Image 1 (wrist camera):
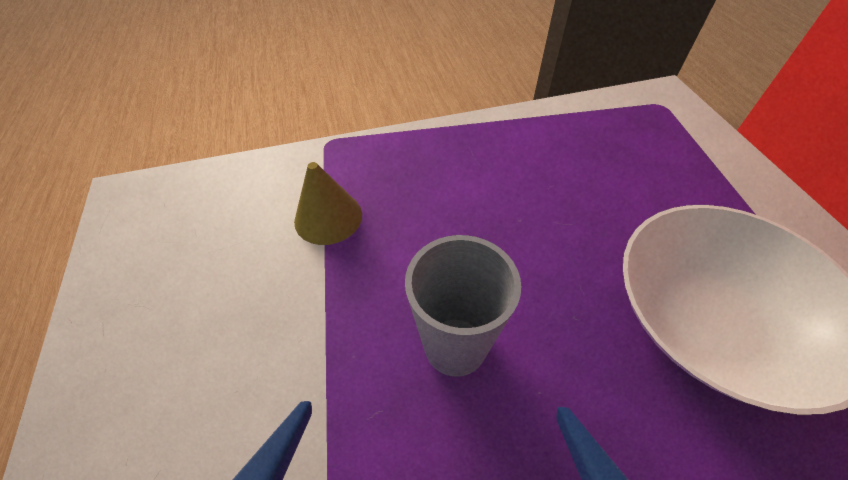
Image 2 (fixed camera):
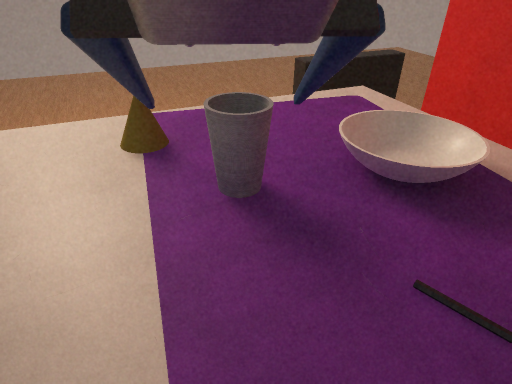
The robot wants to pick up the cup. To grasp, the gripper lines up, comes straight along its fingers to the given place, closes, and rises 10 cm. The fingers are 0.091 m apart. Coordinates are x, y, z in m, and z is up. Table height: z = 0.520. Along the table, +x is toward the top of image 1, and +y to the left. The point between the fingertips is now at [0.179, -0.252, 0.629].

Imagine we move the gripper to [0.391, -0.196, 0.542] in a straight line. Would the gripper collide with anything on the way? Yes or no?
Yes
